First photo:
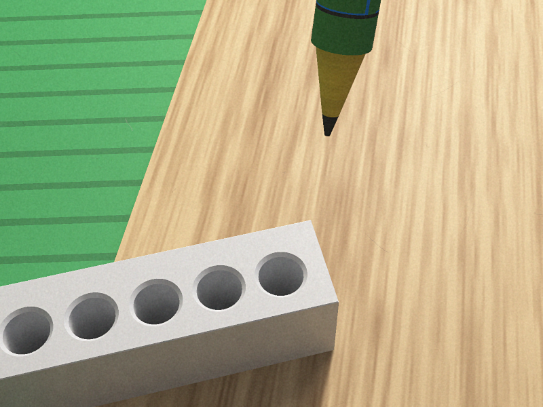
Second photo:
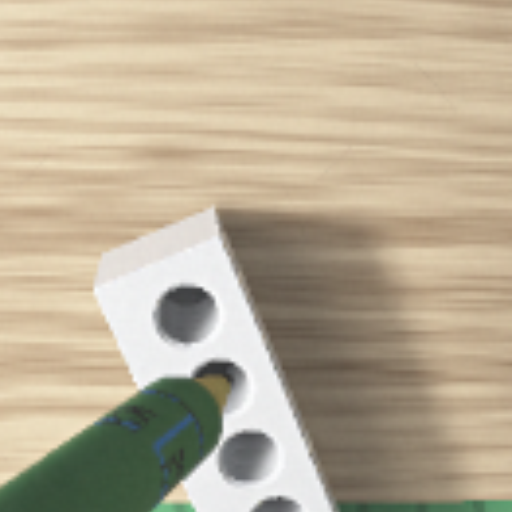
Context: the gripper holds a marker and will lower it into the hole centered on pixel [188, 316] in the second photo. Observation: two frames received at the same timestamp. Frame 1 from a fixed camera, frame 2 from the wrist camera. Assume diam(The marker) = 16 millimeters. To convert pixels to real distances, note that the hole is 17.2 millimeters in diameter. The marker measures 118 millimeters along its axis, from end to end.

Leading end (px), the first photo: [327, 135]
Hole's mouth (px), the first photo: [280, 274]
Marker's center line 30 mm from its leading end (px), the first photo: [343, 29]
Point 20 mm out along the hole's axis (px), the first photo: [280, 245]
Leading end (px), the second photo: [229, 378]
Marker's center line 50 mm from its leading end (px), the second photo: [120, 468]
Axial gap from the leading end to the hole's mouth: 88.1 mm
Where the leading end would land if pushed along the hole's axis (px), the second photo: [212, 263]
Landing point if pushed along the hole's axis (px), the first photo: [318, 294]
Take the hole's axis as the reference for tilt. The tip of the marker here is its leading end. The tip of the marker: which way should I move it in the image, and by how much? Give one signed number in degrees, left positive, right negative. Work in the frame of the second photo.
22°
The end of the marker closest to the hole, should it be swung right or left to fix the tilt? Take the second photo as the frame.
It should be swung left.
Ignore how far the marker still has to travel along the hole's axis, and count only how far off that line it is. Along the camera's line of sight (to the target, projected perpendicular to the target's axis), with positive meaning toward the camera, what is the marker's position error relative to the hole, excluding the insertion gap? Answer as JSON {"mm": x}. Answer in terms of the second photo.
{"mm": 14.3}
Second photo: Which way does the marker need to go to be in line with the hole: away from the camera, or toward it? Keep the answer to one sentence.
It needs to go away from the camera.
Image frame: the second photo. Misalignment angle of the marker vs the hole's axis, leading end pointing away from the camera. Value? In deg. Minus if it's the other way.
6
